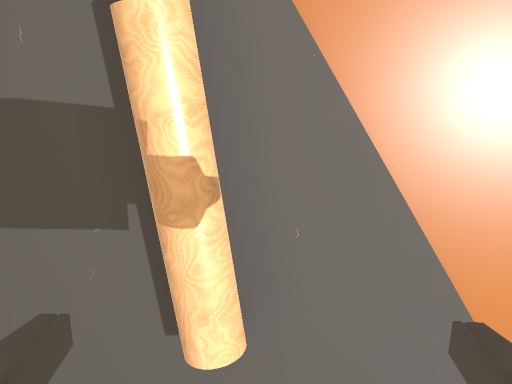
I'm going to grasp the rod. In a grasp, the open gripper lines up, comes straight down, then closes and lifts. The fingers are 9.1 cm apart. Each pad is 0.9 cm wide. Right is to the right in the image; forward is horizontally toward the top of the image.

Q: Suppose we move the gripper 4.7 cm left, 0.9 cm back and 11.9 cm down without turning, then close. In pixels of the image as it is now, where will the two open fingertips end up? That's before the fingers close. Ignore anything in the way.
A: (75, 207) and (259, 210)

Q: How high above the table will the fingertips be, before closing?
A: 1.6 cm

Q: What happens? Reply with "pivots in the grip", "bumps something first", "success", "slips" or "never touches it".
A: success

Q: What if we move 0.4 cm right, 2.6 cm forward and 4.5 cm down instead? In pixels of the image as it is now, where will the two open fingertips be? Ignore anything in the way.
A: (129, 179) and (416, 183)
